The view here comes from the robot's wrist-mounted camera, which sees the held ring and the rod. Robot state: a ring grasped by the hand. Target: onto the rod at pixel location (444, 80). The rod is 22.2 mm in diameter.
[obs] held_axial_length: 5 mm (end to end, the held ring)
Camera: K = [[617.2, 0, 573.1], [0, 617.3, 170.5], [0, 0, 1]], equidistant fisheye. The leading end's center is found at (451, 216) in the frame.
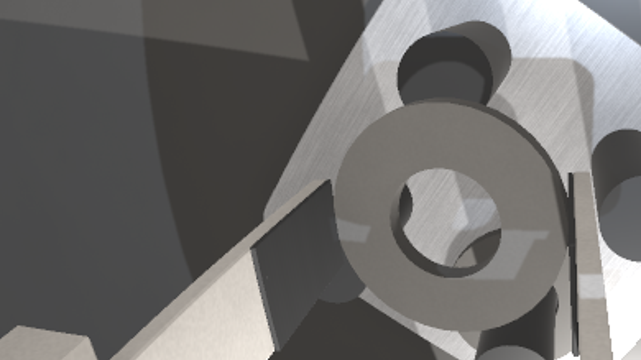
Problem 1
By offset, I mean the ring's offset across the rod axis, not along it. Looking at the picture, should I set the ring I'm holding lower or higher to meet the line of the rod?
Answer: higher

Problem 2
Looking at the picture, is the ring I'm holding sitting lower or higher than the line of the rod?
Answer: lower

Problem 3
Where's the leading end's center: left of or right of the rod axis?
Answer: right

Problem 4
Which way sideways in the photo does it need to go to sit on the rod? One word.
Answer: left
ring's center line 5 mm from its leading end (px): (444, 224)
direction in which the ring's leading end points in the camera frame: [0.11, -0.29, 0.95]
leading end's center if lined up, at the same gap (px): (430, 91)
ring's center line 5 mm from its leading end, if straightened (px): (447, 224)
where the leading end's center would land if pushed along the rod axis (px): (462, 194)
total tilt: 6.9°
